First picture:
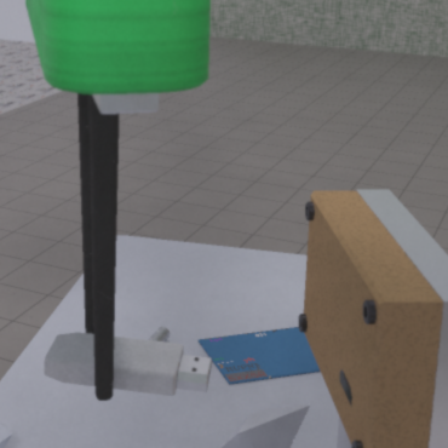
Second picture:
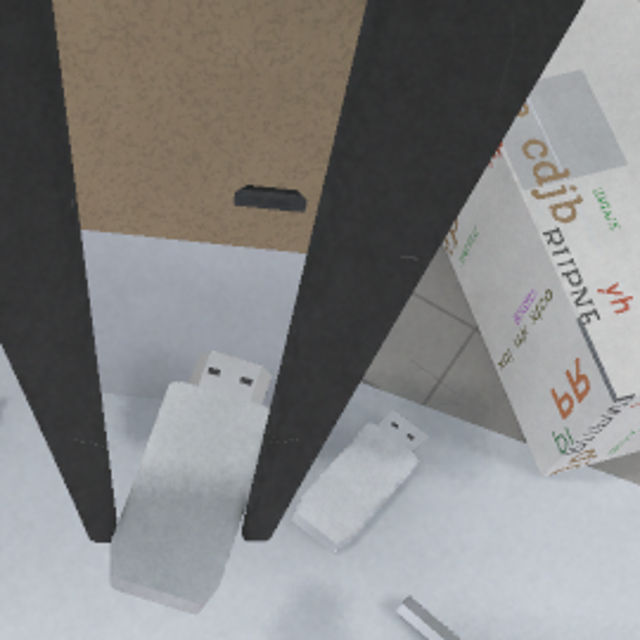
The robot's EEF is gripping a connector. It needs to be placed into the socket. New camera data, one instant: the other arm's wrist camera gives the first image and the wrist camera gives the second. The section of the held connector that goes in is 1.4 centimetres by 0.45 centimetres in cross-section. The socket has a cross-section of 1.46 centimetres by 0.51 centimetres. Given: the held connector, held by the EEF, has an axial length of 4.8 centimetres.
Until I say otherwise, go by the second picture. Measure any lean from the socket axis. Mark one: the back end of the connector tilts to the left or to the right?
left

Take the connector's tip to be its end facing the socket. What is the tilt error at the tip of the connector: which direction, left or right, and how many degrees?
Right, 11°

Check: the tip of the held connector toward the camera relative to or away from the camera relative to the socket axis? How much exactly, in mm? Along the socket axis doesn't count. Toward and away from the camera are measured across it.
toward, 2.2 mm

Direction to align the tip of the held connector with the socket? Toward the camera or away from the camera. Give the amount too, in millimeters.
away, 2.2 mm

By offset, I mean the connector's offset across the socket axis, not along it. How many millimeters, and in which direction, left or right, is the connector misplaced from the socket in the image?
3.2 mm, left

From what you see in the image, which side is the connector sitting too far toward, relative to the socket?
The left
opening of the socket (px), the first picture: (345, 385)
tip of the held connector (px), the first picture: (209, 373)
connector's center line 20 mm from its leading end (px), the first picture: (142, 365)
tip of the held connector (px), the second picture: (235, 364)
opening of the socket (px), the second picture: (270, 198)
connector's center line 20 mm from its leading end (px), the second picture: (203, 456)
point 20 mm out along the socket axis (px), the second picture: (261, 284)
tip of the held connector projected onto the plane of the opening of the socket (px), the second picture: (255, 187)
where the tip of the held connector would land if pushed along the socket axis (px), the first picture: (343, 373)
